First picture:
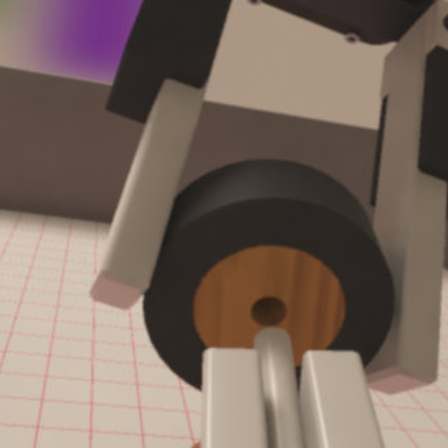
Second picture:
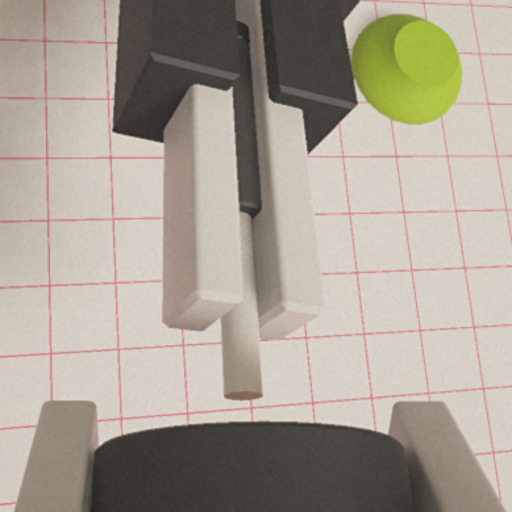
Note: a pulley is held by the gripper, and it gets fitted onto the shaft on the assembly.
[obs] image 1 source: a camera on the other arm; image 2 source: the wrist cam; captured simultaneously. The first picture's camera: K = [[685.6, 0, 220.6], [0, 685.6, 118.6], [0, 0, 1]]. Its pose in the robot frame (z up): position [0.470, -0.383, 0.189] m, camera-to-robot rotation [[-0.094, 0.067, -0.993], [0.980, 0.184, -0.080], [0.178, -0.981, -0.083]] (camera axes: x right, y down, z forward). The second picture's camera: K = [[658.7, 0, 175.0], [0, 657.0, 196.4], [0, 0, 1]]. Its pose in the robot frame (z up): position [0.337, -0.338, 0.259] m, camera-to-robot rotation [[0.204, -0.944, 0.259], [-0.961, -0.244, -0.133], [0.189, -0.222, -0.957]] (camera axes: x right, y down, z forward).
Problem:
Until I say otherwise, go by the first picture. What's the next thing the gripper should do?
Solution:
It's lined up and straight, so slide it straight on.
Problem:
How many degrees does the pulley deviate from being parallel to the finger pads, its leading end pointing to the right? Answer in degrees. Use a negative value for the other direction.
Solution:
0
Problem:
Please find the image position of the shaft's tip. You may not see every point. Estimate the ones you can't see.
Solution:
(272, 342)
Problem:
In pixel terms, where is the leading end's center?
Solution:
(268, 311)
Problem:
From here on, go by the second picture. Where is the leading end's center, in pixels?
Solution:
(246, 450)
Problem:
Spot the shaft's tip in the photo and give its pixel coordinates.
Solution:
(243, 396)
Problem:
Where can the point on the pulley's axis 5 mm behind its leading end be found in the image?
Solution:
(247, 481)
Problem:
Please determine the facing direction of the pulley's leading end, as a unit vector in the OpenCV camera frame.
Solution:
[0.00, -0.87, 0.50]
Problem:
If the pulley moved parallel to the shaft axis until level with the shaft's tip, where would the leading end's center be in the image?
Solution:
(243, 396)
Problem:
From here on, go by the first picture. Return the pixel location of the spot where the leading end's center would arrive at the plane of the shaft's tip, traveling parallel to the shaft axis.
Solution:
(272, 342)
